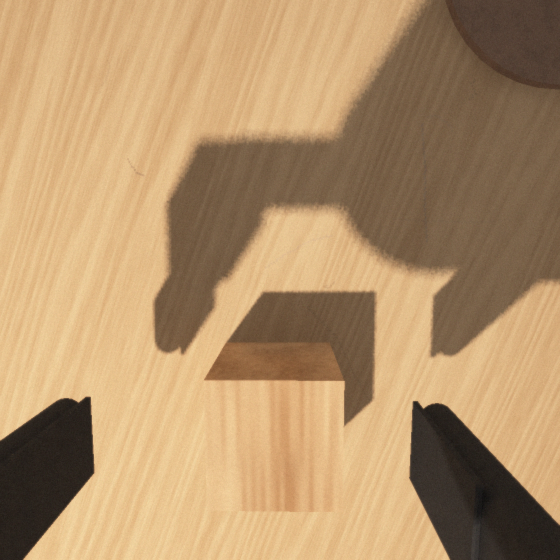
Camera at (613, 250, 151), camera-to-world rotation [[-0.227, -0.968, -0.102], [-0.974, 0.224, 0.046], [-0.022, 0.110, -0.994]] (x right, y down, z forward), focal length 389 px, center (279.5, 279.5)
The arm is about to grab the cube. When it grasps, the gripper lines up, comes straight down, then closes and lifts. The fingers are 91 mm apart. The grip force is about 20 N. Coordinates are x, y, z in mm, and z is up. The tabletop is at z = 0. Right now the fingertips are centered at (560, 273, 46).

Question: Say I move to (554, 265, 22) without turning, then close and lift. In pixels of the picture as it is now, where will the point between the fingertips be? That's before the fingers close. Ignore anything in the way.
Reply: (283, 412)

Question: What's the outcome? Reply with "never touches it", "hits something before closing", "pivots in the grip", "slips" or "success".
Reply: success

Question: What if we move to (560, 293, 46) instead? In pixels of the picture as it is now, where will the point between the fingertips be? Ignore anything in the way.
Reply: (183, 451)

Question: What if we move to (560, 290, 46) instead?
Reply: (193, 449)

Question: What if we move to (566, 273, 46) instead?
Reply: (245, 418)

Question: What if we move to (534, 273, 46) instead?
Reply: (270, 517)

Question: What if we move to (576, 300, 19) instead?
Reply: (173, 372)

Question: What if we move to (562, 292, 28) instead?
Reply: (199, 415)

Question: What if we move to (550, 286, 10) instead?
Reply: (233, 419)
